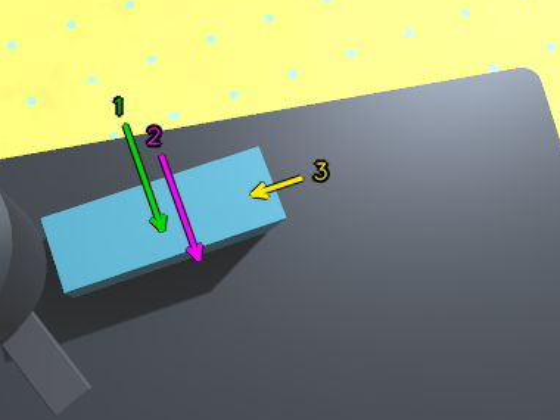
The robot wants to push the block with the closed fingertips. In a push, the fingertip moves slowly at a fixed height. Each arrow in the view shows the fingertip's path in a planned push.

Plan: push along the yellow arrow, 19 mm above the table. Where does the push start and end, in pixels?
From [300, 178] to [253, 194]

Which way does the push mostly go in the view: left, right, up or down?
left

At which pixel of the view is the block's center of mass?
[162, 225]

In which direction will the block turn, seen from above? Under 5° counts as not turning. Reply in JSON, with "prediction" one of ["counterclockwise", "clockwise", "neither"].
{"prediction": "neither"}
